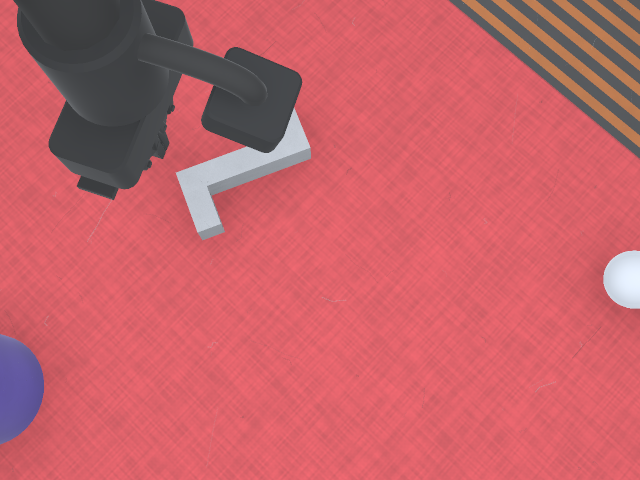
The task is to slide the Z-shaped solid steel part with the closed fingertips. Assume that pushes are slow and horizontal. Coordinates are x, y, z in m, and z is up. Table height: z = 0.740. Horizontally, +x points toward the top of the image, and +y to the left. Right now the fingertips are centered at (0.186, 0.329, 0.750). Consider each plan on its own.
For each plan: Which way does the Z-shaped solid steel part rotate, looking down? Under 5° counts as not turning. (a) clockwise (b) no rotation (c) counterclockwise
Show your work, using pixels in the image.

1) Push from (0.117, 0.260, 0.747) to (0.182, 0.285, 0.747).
Center of mass: (244, 165)
Path: (256, 245) to (221, 155)
Looking along the push, its line passes 0.012 m left of the center of mass.
Pushing on the left turns it clockwise.
Answer: a

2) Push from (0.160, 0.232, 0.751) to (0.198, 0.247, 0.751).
Center of mass: (244, 165)
Path: (297, 183) to (275, 131)
Looking along the push, its line passes 0.029 m right of the center of mass.
Pushing on the right turns it counterclockwise.
Answer: c
